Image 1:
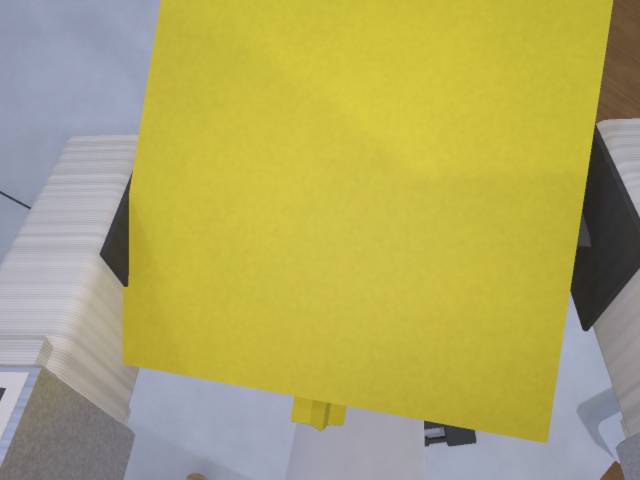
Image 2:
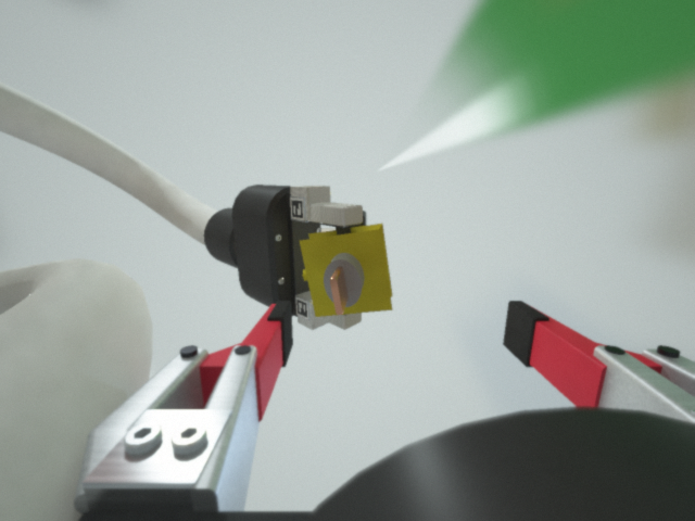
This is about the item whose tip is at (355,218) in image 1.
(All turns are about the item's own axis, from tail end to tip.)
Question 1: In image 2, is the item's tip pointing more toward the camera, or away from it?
toward

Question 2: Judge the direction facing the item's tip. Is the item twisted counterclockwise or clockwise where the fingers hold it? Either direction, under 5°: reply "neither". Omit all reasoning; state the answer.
counterclockwise

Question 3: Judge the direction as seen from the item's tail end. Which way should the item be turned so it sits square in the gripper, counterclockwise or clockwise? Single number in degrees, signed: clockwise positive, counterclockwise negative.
-9.4

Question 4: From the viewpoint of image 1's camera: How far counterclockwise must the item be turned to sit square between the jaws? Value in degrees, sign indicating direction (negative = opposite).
+9.4
